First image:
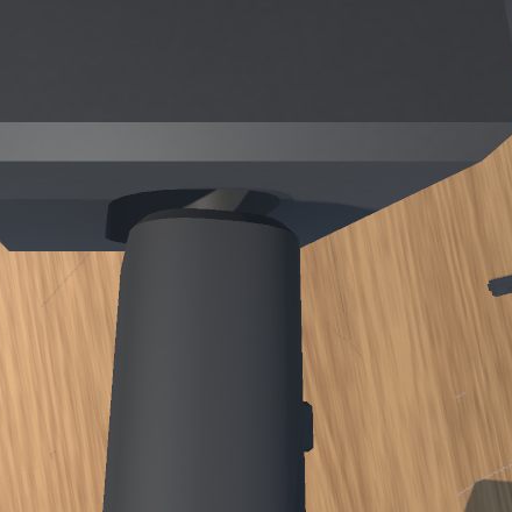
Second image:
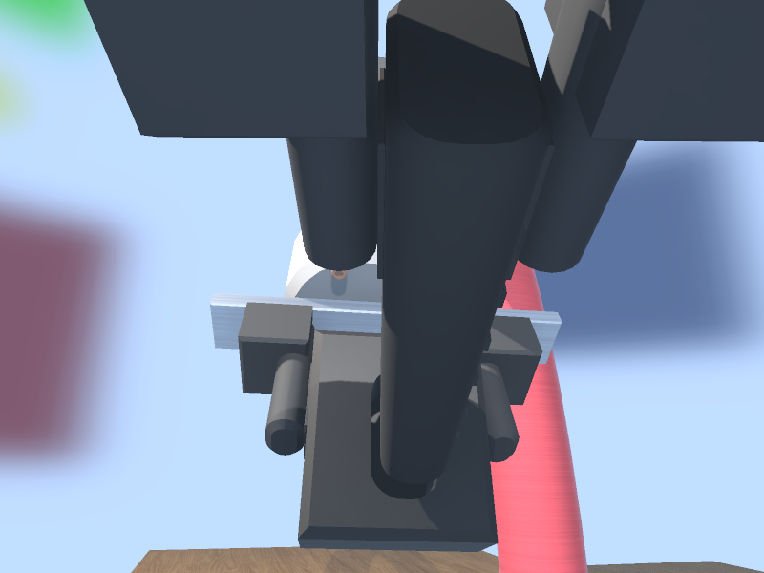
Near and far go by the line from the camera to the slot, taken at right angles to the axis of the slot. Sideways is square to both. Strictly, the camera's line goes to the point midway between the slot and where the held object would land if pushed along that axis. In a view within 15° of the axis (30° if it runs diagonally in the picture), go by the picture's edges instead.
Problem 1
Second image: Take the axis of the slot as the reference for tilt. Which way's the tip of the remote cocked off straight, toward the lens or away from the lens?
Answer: Toward
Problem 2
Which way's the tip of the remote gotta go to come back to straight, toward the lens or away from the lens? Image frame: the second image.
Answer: Away
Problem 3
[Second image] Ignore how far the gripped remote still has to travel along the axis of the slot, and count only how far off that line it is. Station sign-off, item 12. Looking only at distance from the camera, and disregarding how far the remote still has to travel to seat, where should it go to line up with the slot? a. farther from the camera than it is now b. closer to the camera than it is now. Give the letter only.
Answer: b
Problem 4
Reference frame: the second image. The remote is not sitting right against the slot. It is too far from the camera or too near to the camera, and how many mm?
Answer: Too far from the camera, by 2.0 mm.
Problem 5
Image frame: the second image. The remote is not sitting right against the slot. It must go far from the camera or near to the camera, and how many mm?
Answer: Near to the camera, by 2.0 mm.
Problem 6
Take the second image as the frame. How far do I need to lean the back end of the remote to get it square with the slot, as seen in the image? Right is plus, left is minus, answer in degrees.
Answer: 7°
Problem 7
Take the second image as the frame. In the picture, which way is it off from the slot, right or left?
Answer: right
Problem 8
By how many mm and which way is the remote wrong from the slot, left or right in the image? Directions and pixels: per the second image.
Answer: 0.7 mm right
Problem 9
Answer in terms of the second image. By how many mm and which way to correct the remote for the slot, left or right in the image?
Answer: 0.7 mm left
